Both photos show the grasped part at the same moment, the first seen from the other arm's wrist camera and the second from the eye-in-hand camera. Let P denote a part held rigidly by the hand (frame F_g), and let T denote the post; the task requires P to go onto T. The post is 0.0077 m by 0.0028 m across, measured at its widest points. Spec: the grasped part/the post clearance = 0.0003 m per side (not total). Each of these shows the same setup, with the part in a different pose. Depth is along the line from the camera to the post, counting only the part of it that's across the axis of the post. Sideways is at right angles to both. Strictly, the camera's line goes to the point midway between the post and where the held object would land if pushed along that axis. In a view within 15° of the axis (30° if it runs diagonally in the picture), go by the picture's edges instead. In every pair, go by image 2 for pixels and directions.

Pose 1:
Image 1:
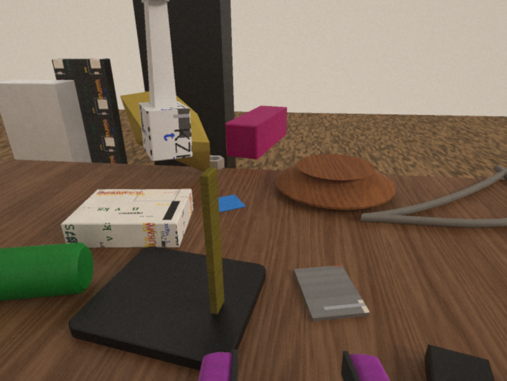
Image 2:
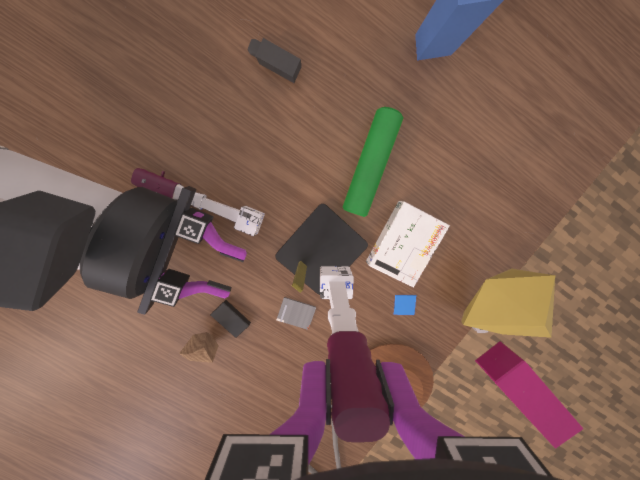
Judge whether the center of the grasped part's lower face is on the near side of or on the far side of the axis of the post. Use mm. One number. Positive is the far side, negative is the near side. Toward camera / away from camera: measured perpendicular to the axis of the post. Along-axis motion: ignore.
-8.9
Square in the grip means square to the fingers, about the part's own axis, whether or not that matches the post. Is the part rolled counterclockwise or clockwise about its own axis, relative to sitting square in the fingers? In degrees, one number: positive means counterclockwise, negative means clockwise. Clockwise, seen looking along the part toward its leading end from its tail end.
0
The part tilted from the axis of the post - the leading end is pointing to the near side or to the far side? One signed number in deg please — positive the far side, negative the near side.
-2
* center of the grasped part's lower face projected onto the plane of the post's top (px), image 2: (334, 276)

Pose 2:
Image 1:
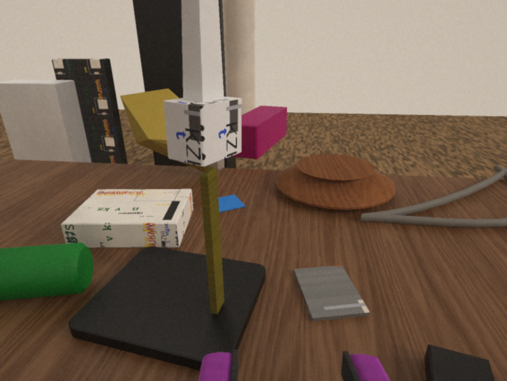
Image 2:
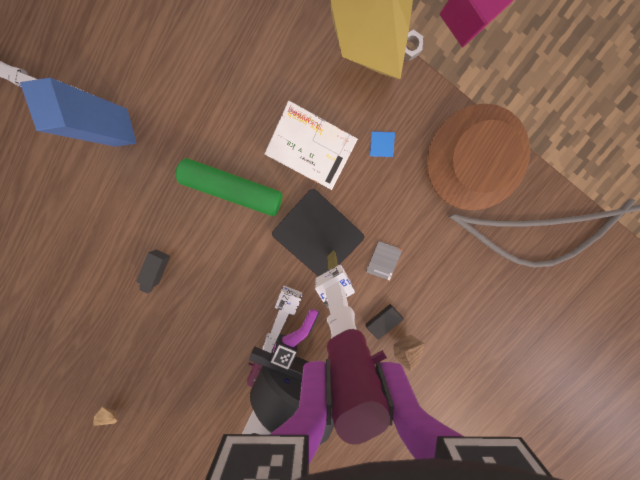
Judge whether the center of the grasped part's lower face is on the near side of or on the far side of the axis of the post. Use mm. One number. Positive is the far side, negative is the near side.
1.3
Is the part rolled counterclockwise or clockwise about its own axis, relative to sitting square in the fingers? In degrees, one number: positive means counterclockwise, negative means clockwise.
31
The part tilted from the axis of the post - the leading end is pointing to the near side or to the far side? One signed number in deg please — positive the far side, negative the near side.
0
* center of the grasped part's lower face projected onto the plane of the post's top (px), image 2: (332, 277)

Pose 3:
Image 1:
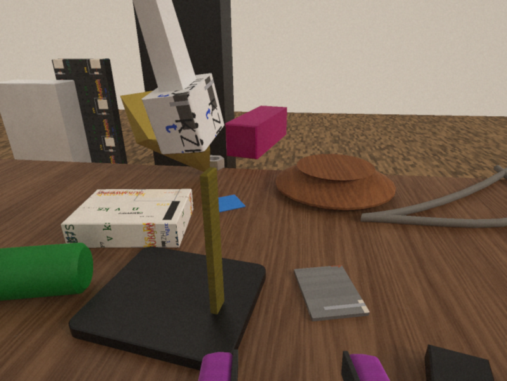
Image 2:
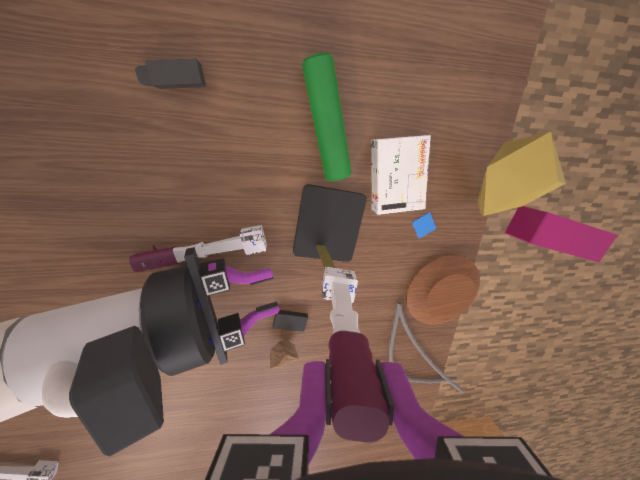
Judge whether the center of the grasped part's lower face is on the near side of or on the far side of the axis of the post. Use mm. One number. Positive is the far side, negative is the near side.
-3.4
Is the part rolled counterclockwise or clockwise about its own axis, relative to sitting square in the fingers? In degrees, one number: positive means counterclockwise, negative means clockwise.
-8
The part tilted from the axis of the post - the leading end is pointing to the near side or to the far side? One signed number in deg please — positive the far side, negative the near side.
12
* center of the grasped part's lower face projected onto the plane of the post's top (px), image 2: (334, 271)

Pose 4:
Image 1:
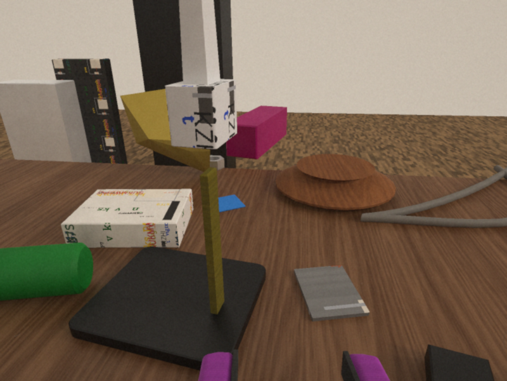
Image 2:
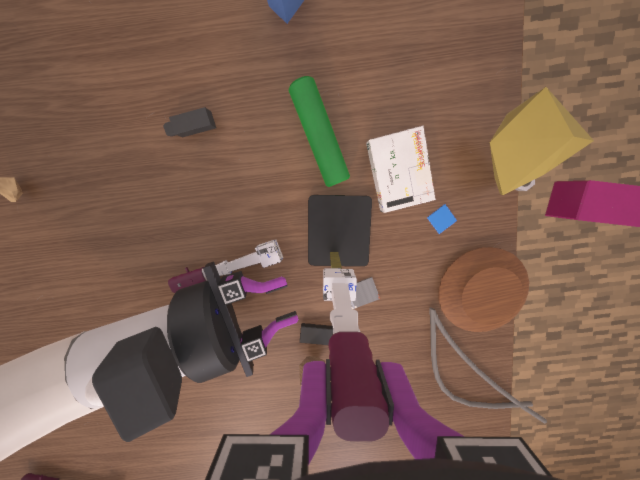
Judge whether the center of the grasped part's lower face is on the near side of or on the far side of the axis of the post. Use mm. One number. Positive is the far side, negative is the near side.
0.0
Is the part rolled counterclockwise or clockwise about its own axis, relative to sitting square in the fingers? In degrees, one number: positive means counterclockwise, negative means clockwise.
0
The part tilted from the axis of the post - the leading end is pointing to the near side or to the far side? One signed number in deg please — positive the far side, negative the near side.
0
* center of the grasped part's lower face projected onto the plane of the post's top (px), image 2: (337, 273)

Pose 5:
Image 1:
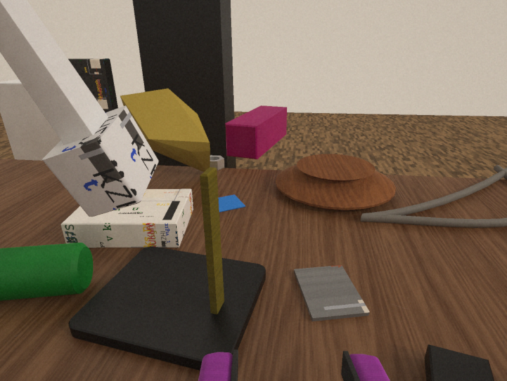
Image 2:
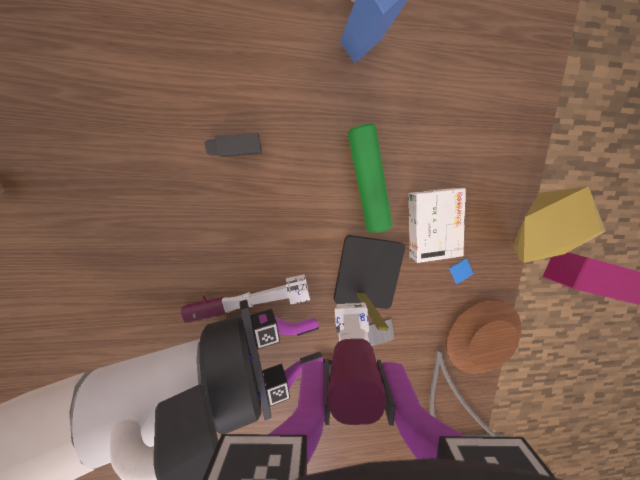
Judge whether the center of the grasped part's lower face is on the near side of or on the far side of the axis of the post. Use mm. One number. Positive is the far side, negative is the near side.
-26.0
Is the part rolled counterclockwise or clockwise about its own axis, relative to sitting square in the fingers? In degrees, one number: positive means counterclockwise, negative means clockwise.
5
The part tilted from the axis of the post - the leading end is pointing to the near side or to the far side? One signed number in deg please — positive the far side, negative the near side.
22
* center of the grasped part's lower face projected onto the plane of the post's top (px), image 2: (349, 311)
